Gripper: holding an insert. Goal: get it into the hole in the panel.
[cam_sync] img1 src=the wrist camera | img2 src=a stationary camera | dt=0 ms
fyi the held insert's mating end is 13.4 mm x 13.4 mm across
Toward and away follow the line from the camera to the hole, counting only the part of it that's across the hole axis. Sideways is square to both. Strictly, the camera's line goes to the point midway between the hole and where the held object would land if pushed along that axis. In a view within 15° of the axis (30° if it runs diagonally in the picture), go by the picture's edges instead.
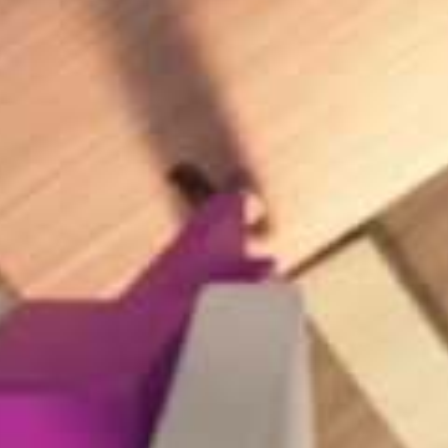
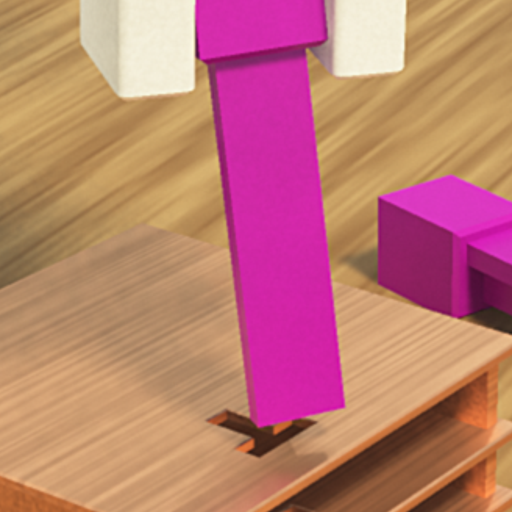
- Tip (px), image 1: (231, 239)
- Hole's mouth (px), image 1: (204, 202)
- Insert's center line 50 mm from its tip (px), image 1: (131, 365)
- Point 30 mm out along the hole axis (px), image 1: (163, 296)
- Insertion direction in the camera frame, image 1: [0.01, -0.24, 0.97]
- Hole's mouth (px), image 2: (252, 426)
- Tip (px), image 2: (288, 404)
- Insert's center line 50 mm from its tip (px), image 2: (250, 78)
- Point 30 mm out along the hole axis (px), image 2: (249, 244)
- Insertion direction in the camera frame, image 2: [-0.04, 0.92, 0.39]
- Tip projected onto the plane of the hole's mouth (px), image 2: (289, 433)
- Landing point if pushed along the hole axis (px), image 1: (236, 226)
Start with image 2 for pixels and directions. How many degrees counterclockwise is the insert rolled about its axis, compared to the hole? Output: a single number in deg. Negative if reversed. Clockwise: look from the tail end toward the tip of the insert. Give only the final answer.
-34
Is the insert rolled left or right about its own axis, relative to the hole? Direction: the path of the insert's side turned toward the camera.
Left
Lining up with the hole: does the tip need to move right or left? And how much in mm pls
Left, 5.5 mm
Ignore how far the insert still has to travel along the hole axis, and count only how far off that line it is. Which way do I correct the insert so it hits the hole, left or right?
left
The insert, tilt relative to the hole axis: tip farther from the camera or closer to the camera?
Closer
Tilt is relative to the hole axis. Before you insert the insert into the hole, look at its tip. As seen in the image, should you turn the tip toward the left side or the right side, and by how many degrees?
The left side, 6 degrees
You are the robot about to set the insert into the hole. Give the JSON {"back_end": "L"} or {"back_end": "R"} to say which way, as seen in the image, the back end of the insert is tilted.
{"back_end": "L"}
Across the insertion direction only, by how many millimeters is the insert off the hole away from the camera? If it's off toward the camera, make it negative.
-2.3 mm
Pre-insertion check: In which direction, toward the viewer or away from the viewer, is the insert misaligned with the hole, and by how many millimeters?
Toward the viewer, 2.3 mm
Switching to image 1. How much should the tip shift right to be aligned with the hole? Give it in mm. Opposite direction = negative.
-5.7
